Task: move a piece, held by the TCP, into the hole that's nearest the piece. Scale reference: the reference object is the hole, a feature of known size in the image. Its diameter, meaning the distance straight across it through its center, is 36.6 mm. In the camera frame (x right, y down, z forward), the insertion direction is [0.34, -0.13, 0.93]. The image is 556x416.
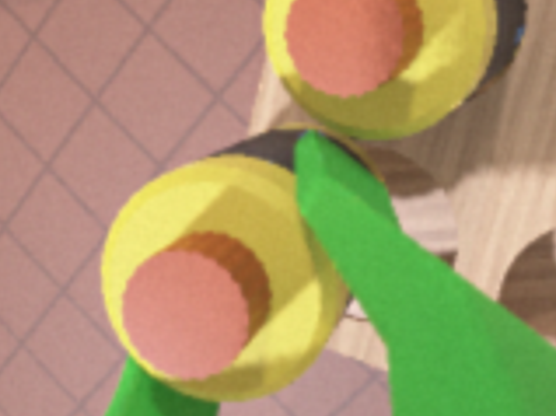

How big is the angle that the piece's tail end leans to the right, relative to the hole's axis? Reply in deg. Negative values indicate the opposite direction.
8
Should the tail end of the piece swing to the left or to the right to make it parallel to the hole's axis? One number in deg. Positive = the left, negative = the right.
8
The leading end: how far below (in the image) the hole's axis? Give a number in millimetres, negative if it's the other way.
-5.6
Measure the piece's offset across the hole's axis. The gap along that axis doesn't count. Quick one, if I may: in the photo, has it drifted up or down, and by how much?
Up, 5.6 mm
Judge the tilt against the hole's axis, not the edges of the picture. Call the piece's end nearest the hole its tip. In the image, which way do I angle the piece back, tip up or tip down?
Tip up
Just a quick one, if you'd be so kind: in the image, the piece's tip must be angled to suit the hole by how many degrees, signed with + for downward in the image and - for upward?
-4°
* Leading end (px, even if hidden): [304, 209]
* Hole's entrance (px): [367, 236]
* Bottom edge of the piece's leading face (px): [303, 283]
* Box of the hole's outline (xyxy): [281, 145, 457, 322]
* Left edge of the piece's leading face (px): [230, 204]
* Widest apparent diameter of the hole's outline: 184 px
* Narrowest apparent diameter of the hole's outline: 169 px
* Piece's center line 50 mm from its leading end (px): [233, 271]
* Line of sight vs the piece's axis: 16°
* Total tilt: 9°
